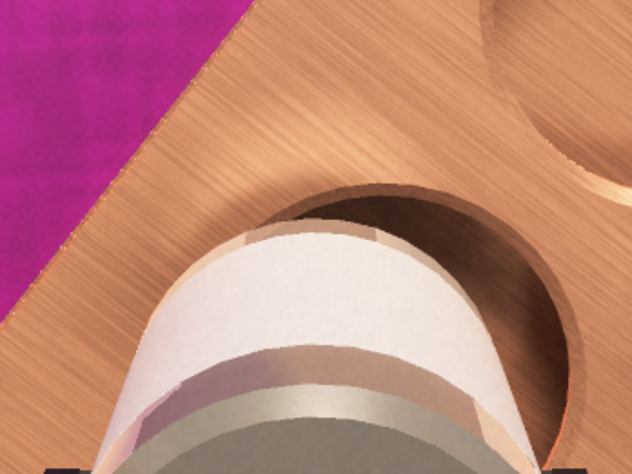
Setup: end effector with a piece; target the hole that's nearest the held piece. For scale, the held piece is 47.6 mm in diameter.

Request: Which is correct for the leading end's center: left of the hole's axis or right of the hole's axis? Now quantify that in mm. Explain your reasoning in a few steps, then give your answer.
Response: Leading end at (316, 395), hole at (383, 383)
Gap along the axis ≈ 8.5 mm
Pushed straight in, it lands at (316, 368)
Its miss has a component of 65.9 px left
Scale that way ≈ 7.36 px/mm
Offset = 65.9 / 7.36 = 9.0 mm
Answer: 9.0 mm left
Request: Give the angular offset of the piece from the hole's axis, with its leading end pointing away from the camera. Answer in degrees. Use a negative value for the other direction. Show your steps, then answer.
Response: If it were straight, the piece would be seen about 23° from end-on
It's seen about 23° from end-on
Its tail end leans 23 - 23 = 0°
Answer: 0
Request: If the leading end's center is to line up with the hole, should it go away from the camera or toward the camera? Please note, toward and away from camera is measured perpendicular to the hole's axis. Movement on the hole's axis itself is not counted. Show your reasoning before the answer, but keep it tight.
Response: Leading end at (316, 395), hole at (383, 383)
Gap along the axis ≈ 8.5 mm
Pushed straight in, it lands at (316, 368)
Its miss has a component of 18.9 px toward the camera
Scale that way ≈ 7.18 px/mm
Offset = 18.9 / 7.18 = 2.6 mm
Answer: away
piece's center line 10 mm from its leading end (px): (316, 429)
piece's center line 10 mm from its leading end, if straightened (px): (316, 429)
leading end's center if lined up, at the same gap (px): (386, 410)
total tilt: 0 deg
